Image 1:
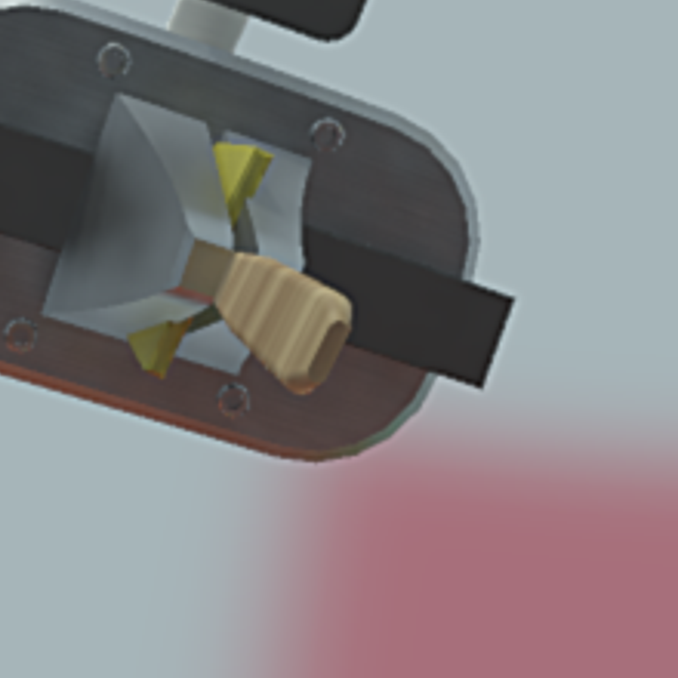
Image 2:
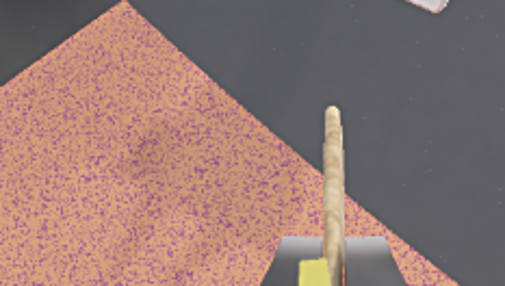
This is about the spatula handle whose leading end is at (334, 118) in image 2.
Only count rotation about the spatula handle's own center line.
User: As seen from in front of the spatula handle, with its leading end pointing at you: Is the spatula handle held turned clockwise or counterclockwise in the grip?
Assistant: Clockwise
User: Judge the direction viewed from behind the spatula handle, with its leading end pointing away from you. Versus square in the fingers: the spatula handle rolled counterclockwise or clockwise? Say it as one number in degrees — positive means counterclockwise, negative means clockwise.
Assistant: 8
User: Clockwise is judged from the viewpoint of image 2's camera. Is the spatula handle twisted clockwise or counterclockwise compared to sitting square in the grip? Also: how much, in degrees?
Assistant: Counterclockwise, 8 deg
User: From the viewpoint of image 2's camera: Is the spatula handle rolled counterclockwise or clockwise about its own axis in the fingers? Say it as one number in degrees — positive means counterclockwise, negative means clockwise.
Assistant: 8
